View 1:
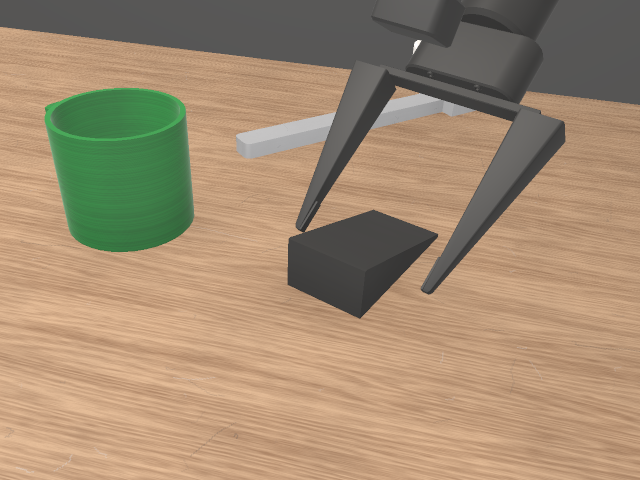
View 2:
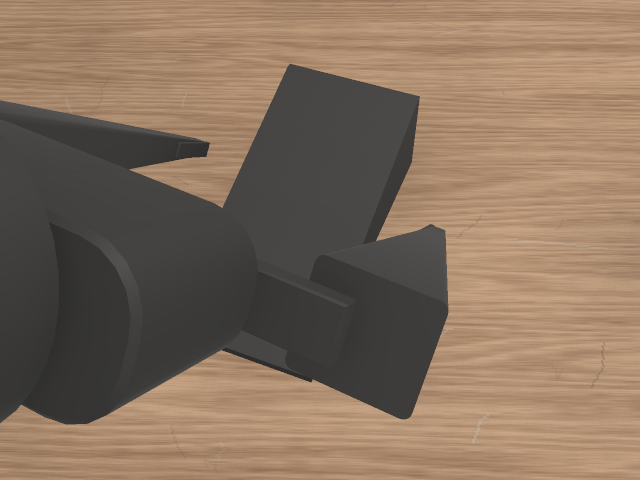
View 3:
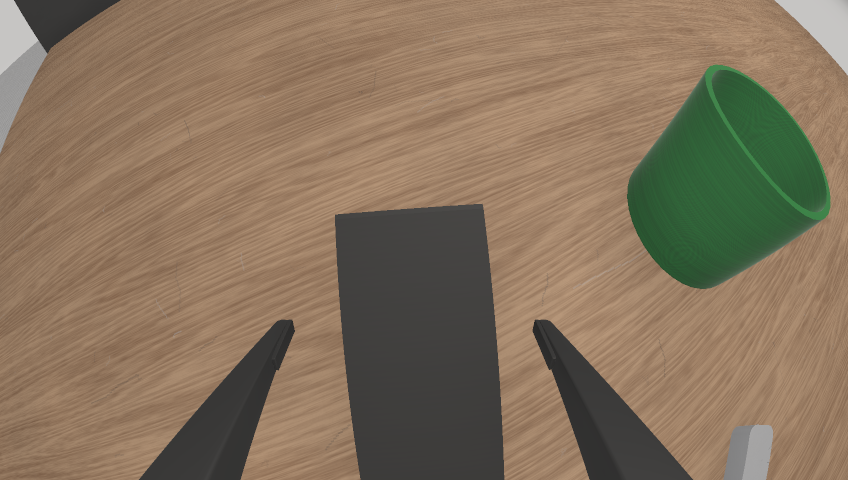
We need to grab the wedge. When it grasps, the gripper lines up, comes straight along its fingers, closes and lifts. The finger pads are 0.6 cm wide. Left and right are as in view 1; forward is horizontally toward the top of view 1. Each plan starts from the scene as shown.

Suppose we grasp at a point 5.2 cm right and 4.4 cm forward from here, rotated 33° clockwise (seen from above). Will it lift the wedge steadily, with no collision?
No.

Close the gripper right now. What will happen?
It's held firmly, and lifts cleanly.

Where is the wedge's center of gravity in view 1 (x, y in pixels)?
(357, 255)

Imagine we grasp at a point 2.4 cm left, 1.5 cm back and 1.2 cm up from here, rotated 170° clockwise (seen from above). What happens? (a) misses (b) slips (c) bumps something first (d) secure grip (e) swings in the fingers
d

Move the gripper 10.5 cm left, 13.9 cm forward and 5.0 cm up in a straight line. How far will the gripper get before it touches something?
About 2.4 cm

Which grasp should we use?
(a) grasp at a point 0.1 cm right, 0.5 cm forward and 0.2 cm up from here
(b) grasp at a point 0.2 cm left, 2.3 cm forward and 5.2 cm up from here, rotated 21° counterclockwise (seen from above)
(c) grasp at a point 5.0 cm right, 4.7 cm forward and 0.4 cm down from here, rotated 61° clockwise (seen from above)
(a)

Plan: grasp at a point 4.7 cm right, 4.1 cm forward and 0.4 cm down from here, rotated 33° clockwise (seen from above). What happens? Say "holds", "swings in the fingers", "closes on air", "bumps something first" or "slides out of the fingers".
slides out of the fingers

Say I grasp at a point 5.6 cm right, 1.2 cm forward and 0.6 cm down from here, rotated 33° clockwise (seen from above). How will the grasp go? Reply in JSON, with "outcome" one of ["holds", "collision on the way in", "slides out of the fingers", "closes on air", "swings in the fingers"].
{"outcome": "slides out of the fingers"}

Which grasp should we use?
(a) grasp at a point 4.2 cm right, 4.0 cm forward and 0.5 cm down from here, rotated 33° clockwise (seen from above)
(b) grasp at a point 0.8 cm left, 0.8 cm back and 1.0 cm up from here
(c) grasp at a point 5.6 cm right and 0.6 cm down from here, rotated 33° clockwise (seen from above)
(b)
